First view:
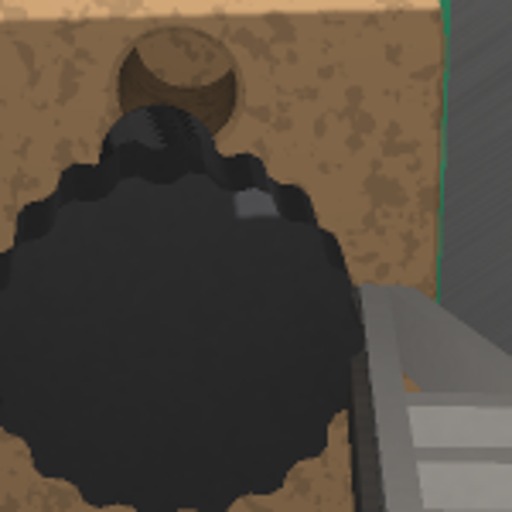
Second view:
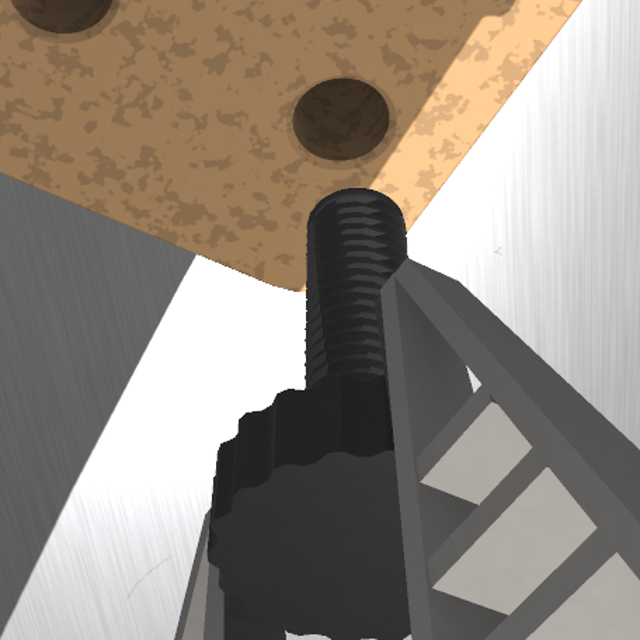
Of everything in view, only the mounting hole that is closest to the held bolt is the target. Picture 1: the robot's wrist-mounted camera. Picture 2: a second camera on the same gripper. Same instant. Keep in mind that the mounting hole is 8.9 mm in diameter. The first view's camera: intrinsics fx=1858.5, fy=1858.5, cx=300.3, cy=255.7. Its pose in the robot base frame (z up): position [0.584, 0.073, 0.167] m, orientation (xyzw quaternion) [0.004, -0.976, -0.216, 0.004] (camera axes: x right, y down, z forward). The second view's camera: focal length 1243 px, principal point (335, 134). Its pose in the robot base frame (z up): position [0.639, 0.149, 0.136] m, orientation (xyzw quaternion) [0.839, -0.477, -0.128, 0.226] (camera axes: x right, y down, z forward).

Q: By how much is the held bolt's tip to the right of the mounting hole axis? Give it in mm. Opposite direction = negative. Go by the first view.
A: -0.3

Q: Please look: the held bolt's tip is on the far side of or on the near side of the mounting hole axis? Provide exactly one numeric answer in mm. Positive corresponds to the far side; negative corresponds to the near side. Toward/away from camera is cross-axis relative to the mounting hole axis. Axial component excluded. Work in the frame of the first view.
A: 0.2

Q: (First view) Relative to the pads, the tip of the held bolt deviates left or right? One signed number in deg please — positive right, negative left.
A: -5.2

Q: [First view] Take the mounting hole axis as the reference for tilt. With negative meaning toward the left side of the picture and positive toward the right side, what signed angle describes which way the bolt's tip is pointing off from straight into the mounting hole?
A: -5.3°

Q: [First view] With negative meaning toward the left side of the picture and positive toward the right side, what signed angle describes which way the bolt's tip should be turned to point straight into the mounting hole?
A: +5.3°

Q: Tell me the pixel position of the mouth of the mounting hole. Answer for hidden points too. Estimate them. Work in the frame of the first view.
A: (176, 92)

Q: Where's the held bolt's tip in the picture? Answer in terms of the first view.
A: (158, 159)

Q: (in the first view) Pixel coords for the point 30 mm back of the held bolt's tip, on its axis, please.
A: (174, 347)

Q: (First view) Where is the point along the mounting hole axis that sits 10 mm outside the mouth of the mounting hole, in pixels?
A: (168, 132)

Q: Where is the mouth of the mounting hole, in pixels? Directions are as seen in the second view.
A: (341, 123)

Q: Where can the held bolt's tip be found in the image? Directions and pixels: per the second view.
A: (356, 223)

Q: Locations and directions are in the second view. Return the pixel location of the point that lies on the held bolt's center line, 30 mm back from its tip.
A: (366, 545)

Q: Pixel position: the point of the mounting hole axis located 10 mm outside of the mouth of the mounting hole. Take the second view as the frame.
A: (350, 186)

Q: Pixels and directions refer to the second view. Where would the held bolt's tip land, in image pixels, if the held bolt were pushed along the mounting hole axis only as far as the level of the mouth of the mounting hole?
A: (342, 120)

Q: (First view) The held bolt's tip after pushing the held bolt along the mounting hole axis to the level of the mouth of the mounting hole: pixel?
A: (172, 94)

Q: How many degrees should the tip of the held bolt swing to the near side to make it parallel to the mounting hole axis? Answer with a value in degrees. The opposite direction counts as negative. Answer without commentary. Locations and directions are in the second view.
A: -3.6

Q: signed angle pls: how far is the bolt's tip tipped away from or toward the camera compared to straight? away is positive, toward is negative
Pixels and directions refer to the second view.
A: -3.6°
